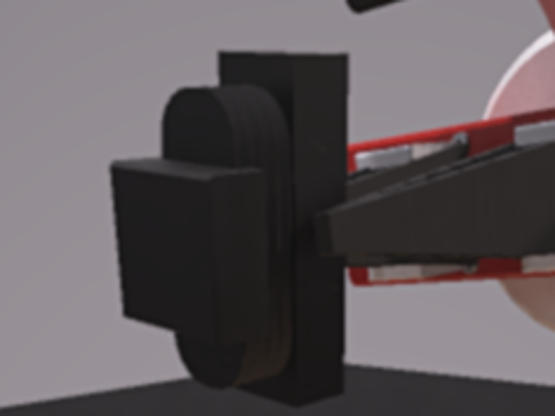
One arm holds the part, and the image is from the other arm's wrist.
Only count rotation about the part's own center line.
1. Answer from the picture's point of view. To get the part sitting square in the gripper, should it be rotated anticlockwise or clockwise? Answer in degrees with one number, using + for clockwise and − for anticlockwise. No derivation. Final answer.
-11

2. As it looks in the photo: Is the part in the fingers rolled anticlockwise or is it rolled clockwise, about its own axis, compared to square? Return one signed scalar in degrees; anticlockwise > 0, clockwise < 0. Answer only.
-11
